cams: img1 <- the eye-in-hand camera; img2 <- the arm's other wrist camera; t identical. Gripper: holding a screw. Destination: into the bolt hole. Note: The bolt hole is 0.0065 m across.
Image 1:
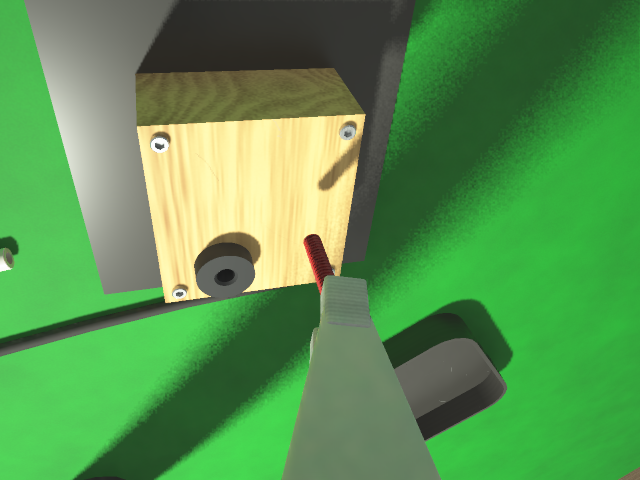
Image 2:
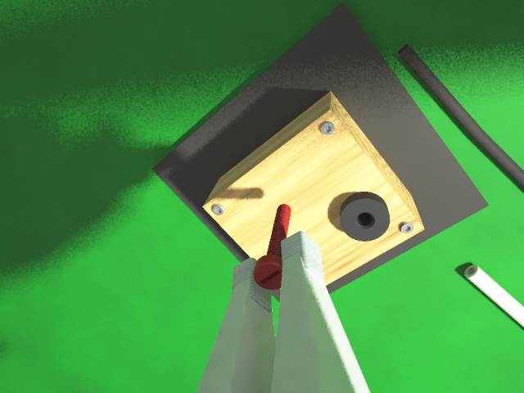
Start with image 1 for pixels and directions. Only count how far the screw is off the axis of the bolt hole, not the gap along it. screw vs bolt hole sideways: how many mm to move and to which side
31.2 mm, left
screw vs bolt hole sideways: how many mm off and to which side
31.2 mm, right
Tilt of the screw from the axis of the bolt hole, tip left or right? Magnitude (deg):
1° right
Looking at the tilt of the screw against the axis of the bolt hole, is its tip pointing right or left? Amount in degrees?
1° right
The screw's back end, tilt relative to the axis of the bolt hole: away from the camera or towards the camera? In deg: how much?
2° towards
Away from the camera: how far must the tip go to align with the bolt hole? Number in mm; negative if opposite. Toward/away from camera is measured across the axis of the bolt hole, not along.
14.5
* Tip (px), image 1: x=311, y=240
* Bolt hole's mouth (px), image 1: x=226, y=277
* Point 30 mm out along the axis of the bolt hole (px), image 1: x=239, y=345
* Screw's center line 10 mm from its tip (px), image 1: x=319, y=260
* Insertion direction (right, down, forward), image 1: [-0.27, -0.65, 0.71]
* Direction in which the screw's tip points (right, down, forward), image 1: [-0.24, -0.64, 0.73]
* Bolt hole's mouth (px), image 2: x=364, y=220
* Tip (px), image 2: x=284, y=209
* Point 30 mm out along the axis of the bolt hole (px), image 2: x=370, y=260
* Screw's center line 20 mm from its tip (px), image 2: x=278, y=236
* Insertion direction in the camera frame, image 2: [0.15, -0.43, 0.89]
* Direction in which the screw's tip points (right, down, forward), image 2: [0.15, -0.46, 0.87]
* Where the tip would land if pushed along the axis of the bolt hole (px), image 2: x=286, y=200
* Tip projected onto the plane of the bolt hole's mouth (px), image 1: x=305, y=223
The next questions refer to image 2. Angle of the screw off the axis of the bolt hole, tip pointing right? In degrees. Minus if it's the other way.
0
